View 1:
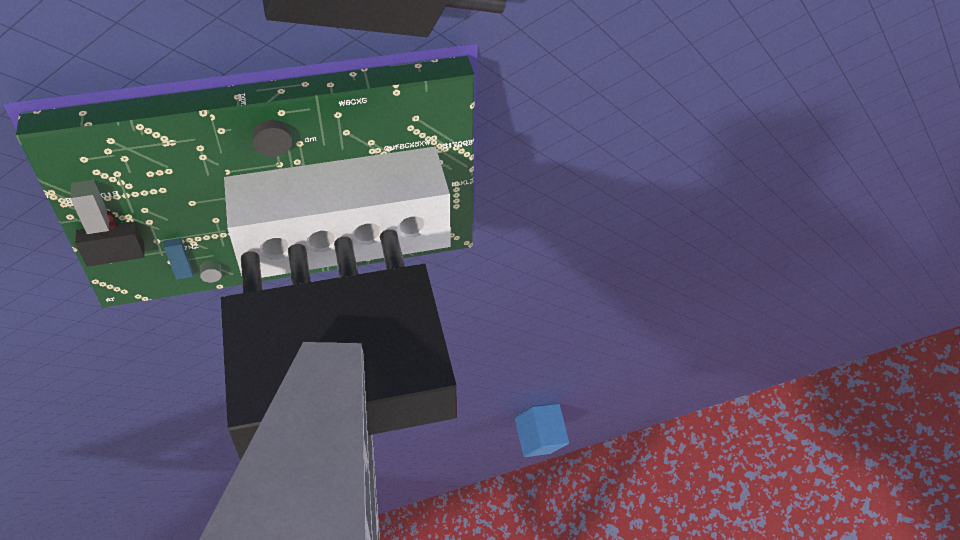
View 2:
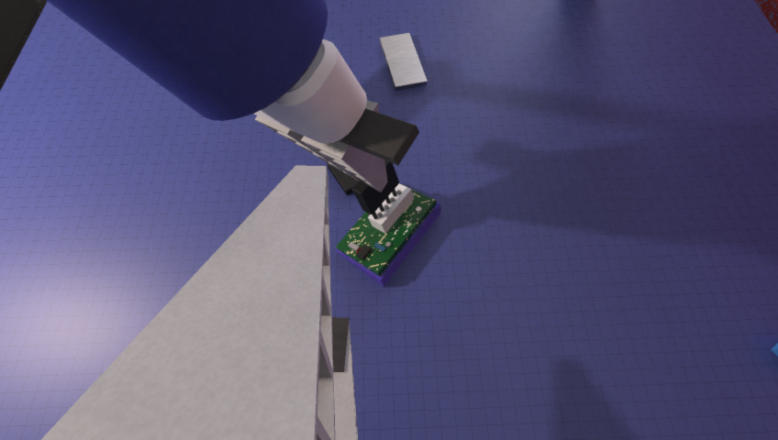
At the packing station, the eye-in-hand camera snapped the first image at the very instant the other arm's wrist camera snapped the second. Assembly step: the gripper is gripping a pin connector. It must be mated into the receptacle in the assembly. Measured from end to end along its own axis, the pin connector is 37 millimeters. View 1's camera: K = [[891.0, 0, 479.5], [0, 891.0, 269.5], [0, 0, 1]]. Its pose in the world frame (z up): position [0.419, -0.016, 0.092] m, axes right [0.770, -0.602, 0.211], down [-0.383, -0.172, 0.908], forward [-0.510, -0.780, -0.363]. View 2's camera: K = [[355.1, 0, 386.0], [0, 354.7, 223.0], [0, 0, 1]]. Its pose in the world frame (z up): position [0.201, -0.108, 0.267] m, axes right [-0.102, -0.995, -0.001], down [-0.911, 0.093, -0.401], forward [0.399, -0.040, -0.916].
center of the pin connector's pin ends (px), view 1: (320, 246)
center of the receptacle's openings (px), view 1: (344, 237)
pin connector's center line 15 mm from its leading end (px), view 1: (330, 312)
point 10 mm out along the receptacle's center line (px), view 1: (352, 280)
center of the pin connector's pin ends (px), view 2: (385, 206)
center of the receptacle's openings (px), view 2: (389, 203)
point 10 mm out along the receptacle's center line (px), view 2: (386, 195)
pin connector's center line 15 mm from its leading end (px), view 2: (380, 193)
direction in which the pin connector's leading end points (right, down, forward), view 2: [0.26, 0.56, 0.79]
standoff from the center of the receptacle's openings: 0.12 cm
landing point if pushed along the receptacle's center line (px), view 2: (386, 207)
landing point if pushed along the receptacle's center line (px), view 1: (319, 241)
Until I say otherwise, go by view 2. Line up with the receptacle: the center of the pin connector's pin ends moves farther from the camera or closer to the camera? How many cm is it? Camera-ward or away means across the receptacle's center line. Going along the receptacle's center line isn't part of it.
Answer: farther, 0.23 cm
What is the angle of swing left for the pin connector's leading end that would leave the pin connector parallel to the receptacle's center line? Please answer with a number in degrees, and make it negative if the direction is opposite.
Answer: 1
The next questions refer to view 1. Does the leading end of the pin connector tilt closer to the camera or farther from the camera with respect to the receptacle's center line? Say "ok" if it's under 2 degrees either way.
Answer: ok
